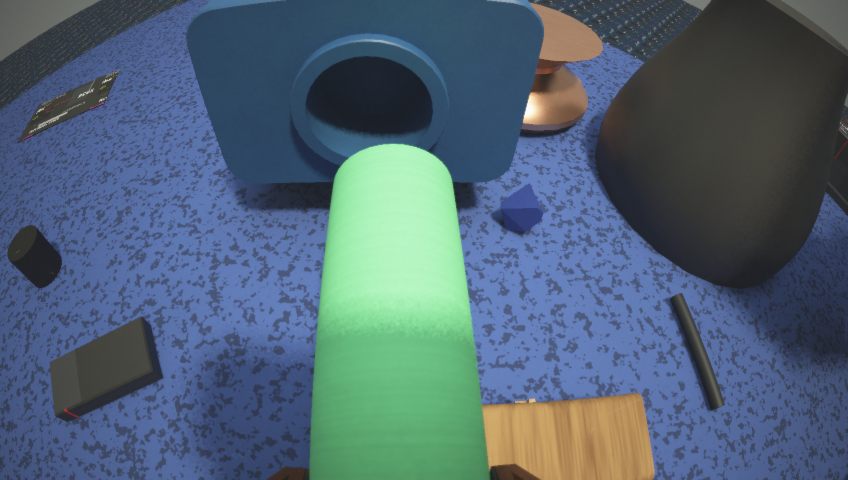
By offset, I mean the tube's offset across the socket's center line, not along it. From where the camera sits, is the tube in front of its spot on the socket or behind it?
behind
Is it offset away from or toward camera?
Away
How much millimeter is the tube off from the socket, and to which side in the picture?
8 mm to the right
